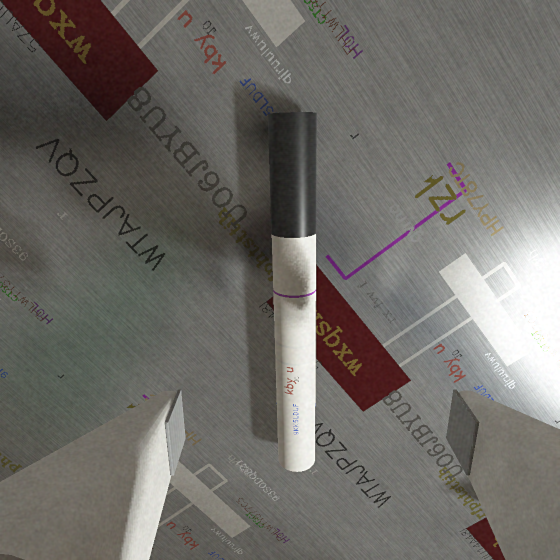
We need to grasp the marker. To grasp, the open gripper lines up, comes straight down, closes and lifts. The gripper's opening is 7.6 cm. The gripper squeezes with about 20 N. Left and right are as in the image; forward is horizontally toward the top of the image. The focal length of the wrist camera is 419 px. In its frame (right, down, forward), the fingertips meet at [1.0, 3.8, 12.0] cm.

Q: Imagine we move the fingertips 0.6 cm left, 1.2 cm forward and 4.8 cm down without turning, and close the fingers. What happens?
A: It's held firmly, and lifts cleanly.

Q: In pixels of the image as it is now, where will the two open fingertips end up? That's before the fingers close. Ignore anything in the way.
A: [192, 309] and [389, 308]

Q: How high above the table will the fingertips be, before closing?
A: 0.7 cm
